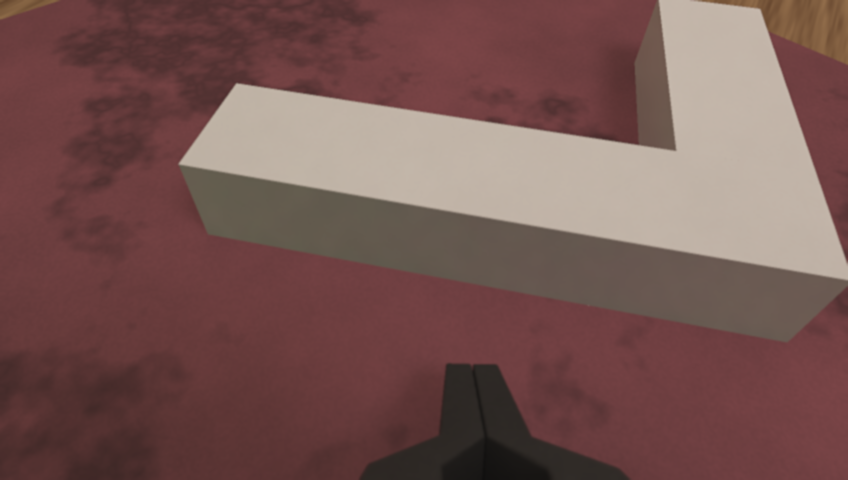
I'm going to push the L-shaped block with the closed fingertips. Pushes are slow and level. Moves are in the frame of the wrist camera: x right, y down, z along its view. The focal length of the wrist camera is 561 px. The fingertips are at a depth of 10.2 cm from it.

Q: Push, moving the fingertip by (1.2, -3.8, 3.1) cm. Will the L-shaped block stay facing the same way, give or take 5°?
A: No.

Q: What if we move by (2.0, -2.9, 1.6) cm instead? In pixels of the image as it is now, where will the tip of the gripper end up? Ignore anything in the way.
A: (557, 236)
